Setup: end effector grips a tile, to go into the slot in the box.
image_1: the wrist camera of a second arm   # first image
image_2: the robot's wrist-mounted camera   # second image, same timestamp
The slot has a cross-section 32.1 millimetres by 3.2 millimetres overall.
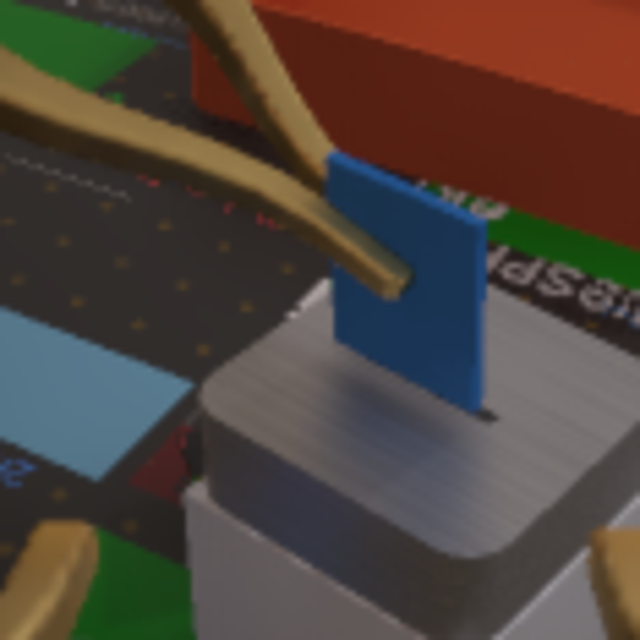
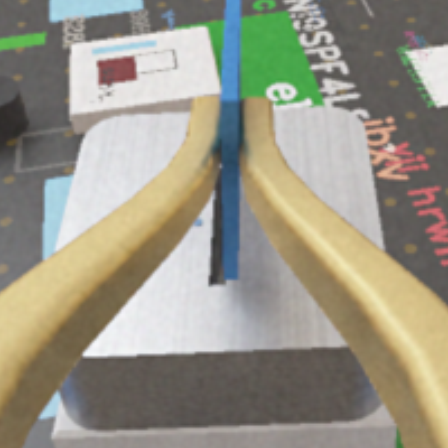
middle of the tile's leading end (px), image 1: (406,373)
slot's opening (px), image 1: (422,382)
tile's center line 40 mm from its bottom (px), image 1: (403,191)
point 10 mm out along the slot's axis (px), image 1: (425,338)
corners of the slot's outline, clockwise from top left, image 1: (348,349), (359,341), (500,416), (489,425)
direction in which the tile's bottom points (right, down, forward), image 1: [0.01, 0.67, 0.74]
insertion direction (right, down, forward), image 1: [-0.04, 0.71, 0.70]
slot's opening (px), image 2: (220,222)
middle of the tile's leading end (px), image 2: (233,217)
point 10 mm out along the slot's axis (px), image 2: (215,185)
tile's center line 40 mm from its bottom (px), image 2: (231,46)
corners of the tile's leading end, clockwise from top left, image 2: (228,162), (241,162), (238,281), (223,281)
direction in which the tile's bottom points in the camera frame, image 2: [-0.02, 0.79, 0.61]
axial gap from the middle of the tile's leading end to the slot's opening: 3 mm
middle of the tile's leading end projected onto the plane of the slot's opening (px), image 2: (234,227)
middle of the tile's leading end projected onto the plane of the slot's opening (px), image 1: (406,385)

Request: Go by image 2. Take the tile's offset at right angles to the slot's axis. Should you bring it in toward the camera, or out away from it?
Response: Out away from it

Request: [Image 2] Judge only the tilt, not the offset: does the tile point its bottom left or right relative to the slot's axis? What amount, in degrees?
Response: left, 3.8°

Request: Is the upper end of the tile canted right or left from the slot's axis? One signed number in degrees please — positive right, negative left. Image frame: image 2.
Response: 3.8
